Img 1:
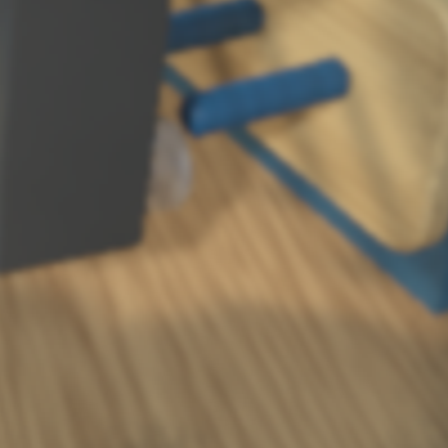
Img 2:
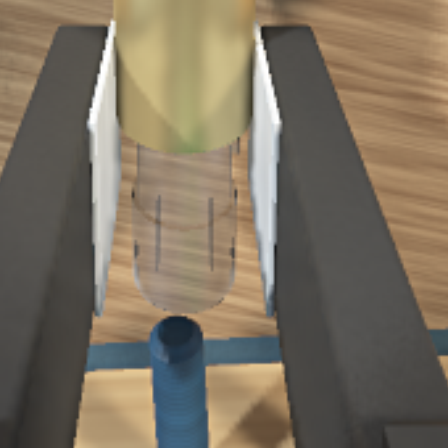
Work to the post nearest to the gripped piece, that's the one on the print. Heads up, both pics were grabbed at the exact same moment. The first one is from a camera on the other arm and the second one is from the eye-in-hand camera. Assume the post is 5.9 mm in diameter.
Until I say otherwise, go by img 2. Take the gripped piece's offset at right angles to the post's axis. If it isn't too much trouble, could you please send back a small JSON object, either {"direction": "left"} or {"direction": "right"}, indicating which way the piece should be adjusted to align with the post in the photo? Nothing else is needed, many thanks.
{"direction": "left"}
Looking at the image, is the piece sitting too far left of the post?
No
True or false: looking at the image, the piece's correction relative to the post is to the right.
False
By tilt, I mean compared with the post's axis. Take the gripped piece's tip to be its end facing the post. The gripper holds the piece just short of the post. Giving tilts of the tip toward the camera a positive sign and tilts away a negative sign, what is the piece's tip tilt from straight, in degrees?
-2.9°
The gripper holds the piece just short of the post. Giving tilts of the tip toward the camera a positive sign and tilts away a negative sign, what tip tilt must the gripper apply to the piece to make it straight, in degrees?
+2.9°
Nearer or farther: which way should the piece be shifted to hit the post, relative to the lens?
Nearer
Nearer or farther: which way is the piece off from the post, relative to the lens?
Farther
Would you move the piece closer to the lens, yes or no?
Yes
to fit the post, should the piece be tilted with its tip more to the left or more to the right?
right
